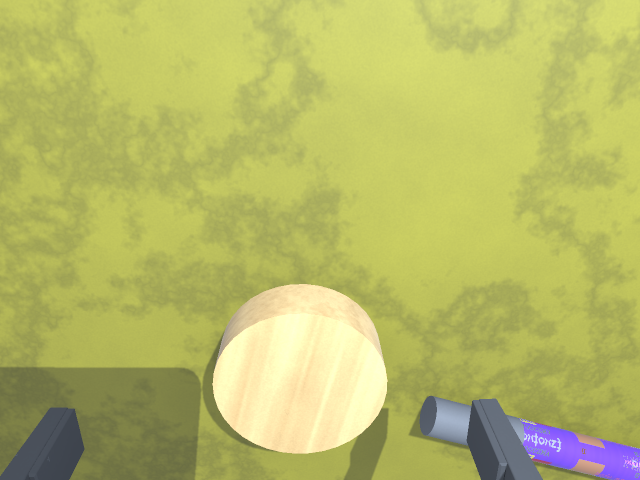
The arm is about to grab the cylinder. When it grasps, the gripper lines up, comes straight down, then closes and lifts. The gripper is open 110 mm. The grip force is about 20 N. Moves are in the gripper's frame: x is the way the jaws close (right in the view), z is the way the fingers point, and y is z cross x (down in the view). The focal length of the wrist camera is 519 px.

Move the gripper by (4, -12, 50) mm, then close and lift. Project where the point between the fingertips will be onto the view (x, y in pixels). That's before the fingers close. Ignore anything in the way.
(293, 298)

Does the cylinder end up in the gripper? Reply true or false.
false

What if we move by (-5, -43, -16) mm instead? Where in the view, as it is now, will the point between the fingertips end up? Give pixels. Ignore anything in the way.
(240, 327)

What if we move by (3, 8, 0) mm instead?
(289, 446)
